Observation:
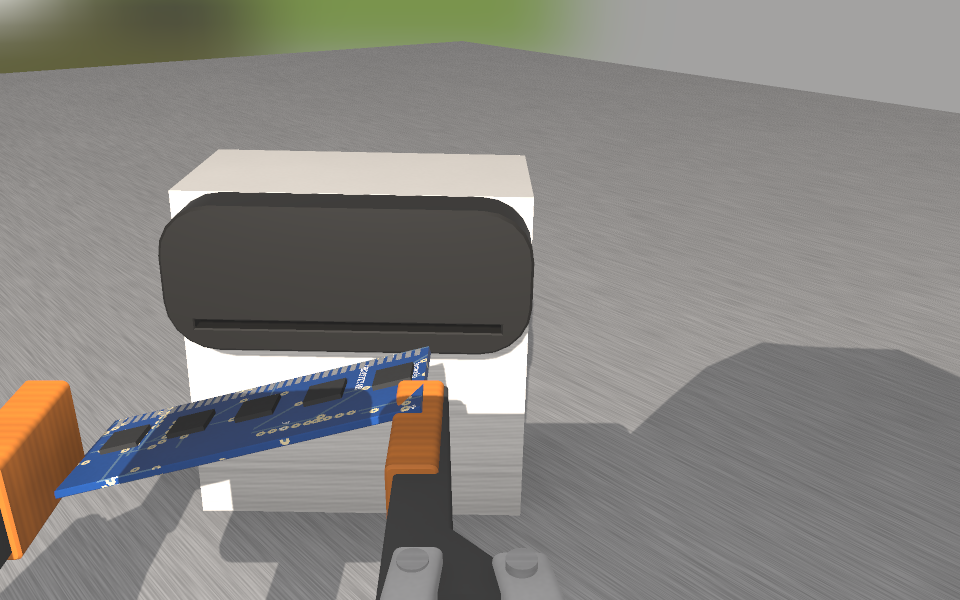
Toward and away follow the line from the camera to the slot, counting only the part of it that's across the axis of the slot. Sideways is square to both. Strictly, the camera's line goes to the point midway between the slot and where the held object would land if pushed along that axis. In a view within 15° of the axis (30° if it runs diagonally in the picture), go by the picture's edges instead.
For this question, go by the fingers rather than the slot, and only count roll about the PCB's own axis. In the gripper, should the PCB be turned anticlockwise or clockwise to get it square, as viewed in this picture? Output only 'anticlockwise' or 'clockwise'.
clockwise

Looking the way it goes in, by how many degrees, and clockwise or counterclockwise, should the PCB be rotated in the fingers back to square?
It should be rotated 14° clockwise back to square.

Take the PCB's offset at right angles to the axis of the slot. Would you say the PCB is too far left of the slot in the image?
Yes

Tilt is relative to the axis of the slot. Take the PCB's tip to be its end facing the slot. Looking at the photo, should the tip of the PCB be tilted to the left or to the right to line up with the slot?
To the left.

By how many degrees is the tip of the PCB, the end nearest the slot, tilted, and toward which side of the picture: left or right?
2° to the right

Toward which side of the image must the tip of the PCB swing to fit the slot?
Left

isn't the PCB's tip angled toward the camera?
no

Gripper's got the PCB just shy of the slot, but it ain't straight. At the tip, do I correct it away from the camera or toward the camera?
Toward

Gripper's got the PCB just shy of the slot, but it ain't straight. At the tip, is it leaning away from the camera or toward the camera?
Away

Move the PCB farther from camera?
No

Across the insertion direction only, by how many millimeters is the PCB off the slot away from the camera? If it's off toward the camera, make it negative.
+11 mm

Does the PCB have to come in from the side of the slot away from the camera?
Yes

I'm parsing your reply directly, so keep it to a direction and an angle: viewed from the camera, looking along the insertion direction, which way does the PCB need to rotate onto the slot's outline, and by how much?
clockwise 15°

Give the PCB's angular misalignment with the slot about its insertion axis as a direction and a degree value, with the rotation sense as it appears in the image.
anticlockwise 15 deg

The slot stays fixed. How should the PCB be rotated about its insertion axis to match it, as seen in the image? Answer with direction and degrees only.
clockwise 15 degrees
